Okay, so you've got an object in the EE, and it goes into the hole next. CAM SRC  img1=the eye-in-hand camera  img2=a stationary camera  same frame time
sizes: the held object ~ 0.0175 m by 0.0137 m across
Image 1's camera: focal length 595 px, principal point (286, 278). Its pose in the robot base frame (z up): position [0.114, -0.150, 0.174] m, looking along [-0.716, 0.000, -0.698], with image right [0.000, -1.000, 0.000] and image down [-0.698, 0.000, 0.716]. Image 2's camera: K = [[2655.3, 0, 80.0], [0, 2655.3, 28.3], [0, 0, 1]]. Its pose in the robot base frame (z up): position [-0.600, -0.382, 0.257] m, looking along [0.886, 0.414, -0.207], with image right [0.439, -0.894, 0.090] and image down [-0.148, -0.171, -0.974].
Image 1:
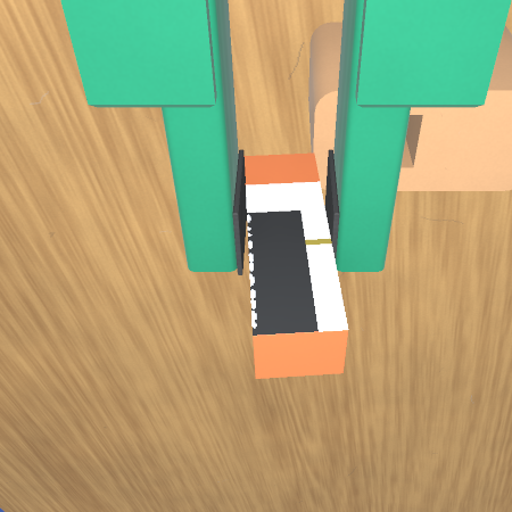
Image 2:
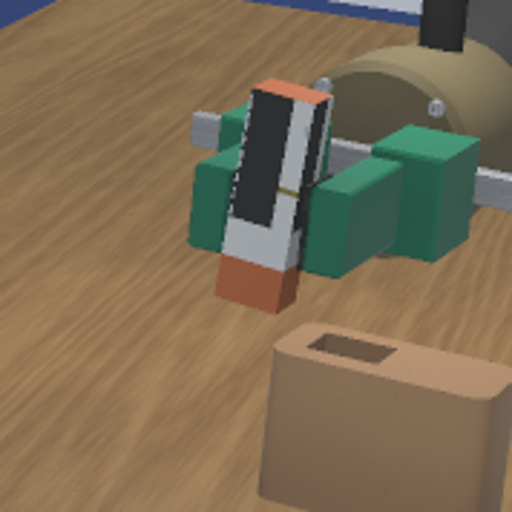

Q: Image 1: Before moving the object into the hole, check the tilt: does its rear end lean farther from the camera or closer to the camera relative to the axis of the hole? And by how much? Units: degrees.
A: 1° farther
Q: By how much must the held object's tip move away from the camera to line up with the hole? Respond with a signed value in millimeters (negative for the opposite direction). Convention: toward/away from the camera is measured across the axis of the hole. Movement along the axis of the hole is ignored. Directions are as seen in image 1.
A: -1.3
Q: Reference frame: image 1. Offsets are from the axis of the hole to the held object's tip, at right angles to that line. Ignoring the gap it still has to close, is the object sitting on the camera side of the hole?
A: No
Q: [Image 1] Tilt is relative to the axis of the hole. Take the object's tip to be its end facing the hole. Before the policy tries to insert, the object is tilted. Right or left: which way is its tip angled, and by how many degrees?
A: Left, 4 degrees
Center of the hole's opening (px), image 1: (380, 142)
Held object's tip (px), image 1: (279, 176)
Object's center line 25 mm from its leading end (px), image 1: (287, 242)
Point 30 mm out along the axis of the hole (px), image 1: (394, 216)
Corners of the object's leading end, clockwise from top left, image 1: (244, 155), (314, 152), (312, 196), (246, 199)
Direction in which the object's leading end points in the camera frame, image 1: [-0.08, -0.72, 0.69]
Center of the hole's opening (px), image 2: (351, 348)
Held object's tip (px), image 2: (254, 299)
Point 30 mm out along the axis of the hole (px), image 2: (364, 237)
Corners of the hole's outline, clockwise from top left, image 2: (305, 347), (327, 332), (397, 348), (377, 364)
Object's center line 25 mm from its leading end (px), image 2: (271, 208)
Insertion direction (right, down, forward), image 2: [-0.09, 0.97, 0.21]
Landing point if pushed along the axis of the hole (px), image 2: (251, 330)
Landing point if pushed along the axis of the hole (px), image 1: (279, 157)
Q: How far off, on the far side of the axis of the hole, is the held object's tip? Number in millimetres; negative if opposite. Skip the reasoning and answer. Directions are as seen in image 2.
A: +4.3
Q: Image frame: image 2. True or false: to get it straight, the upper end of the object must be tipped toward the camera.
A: False
